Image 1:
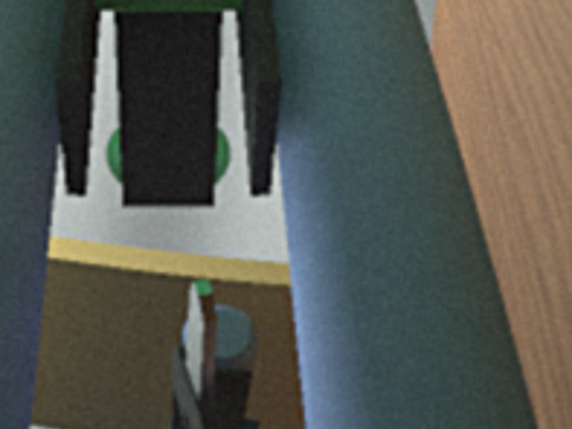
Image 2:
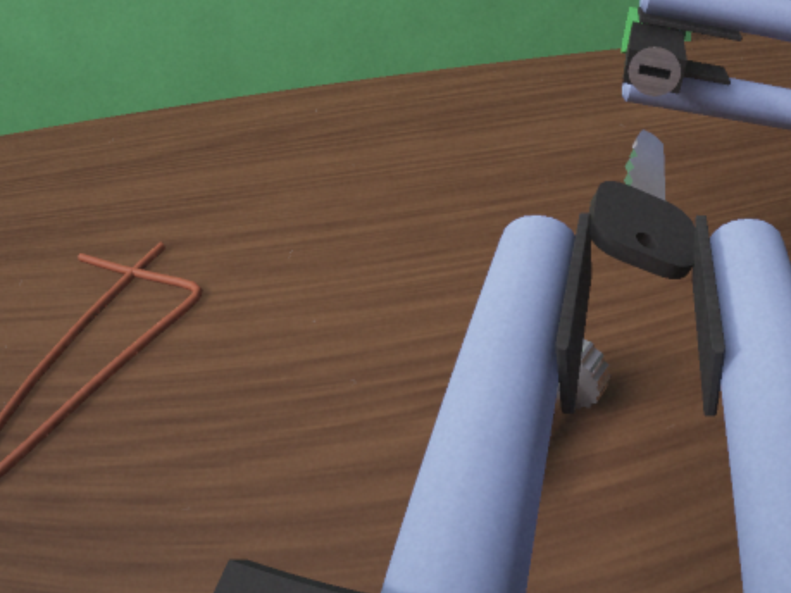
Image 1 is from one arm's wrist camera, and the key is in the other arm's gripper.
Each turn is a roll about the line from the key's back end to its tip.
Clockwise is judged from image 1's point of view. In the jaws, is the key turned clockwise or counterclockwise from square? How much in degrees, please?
25 deg counterclockwise
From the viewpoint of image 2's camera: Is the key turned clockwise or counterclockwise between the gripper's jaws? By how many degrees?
25 deg clockwise
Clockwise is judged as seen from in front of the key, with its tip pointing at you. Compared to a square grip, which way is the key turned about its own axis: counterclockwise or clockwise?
Counterclockwise
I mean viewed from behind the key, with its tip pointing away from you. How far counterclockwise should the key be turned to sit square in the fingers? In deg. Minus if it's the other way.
25
